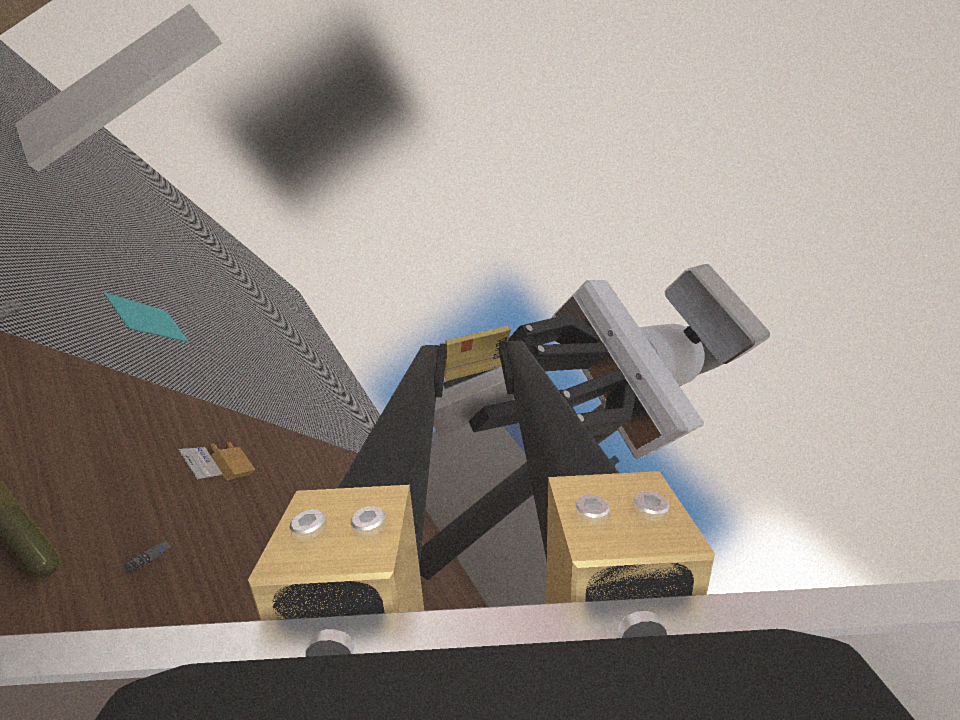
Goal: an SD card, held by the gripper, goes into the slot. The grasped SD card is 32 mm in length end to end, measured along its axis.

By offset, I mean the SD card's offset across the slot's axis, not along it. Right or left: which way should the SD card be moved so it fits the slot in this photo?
left
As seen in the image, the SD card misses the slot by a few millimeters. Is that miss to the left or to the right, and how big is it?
To the right, 1.3 mm
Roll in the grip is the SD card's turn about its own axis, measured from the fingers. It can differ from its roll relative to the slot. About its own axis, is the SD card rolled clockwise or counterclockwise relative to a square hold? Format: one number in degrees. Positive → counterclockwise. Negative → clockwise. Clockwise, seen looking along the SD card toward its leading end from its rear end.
+15
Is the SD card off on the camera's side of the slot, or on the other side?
the camera's side
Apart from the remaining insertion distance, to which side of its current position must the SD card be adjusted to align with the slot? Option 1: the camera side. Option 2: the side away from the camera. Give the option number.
2
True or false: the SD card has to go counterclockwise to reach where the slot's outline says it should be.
True.
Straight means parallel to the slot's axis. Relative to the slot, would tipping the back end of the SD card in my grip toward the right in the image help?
No
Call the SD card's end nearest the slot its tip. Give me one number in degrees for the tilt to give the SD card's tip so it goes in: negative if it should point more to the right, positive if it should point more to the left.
-3°
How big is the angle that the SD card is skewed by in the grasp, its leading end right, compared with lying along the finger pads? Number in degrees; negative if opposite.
-5
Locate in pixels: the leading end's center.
(472, 371)
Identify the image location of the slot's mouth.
(469, 374)
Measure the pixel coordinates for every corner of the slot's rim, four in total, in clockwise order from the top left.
(442, 382), (493, 361), (496, 367), (445, 388)
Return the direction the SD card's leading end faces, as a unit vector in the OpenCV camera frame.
[-0.08, 0.45, 0.89]
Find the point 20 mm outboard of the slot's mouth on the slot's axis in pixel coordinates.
(470, 355)
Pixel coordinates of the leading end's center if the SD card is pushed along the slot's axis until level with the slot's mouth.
(472, 380)
